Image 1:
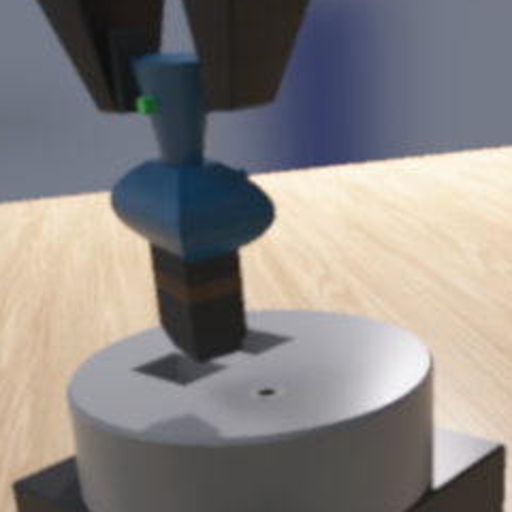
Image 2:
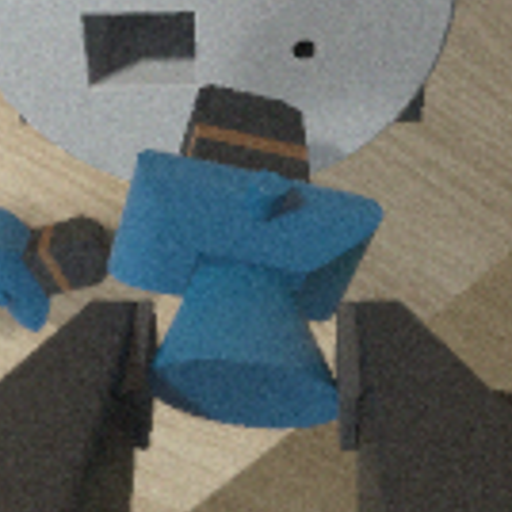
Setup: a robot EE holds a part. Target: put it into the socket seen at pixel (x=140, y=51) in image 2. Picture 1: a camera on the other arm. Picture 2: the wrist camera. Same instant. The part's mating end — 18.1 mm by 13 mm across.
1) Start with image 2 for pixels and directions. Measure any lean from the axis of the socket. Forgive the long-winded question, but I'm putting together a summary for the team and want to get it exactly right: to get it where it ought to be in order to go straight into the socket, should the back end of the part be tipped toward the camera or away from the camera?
Toward

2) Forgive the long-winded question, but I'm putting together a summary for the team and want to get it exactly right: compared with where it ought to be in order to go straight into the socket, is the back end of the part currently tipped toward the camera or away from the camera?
Away

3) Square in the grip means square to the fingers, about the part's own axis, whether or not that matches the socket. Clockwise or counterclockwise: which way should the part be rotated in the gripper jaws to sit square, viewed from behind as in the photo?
Counterclockwise

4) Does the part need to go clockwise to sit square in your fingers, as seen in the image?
No

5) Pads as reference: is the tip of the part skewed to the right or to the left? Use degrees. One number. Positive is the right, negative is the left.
-3

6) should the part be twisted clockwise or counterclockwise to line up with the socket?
counterclockwise

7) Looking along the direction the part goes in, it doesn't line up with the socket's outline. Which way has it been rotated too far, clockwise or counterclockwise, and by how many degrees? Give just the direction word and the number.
clockwise 17

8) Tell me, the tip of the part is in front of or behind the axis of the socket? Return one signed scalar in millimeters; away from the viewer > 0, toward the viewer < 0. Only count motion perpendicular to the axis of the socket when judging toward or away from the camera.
3.9

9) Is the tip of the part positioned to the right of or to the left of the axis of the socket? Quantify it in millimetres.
Right, 19.0 mm

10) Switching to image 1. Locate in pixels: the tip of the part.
(205, 349)

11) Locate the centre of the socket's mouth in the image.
(179, 367)

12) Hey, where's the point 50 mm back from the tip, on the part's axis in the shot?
(178, 121)

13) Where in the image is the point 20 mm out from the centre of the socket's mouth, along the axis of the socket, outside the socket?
(170, 289)

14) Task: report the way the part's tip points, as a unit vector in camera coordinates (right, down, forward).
[0.10, 0.89, 0.44]

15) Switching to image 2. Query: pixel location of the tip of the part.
(240, 113)

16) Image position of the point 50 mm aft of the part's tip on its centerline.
(245, 326)

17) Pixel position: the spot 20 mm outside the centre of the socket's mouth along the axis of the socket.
(127, 109)

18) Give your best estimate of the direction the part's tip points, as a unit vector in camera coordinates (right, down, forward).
[-0.04, -0.62, 0.79]

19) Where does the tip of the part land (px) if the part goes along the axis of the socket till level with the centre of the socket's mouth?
(241, 83)

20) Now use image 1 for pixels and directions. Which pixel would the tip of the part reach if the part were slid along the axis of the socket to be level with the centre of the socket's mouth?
(209, 392)

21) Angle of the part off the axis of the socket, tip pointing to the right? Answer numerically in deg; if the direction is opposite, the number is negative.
1
